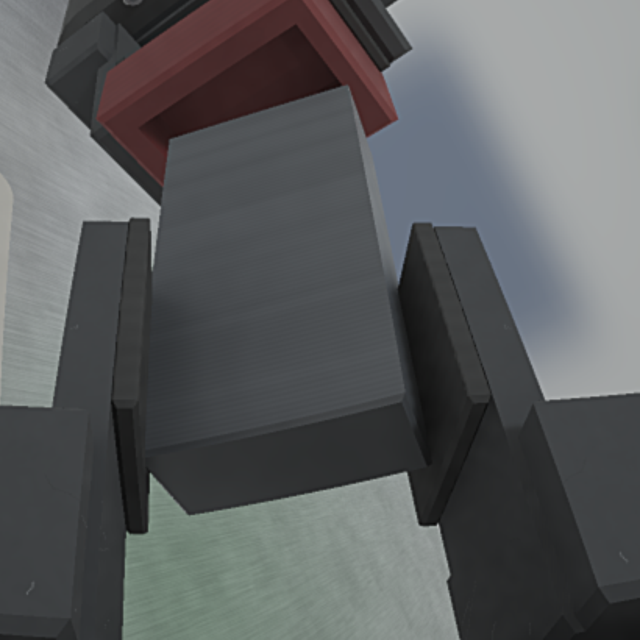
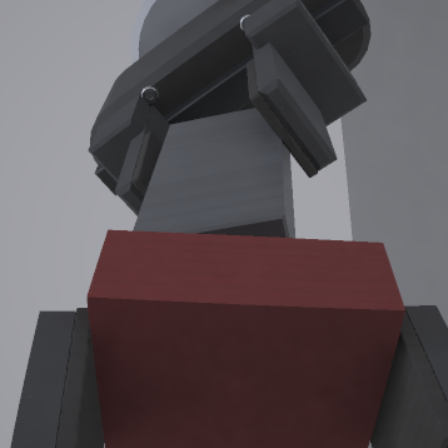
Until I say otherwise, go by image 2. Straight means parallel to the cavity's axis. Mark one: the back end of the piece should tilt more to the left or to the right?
left
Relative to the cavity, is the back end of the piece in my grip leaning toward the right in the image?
Yes
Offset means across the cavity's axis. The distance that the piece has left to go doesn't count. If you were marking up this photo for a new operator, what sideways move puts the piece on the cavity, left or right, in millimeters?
Right, 4.1 mm
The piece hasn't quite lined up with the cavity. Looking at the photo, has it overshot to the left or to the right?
It has overshot to the left.
